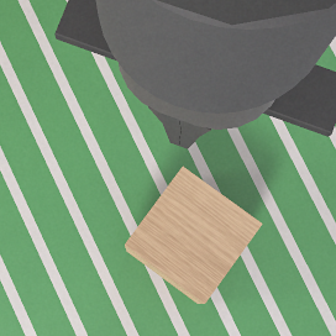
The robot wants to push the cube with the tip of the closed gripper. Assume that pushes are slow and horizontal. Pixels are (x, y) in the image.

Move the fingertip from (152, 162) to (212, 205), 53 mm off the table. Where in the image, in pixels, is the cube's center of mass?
(190, 238)

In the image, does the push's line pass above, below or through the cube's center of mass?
Above it

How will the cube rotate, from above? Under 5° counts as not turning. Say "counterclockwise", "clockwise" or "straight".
clockwise
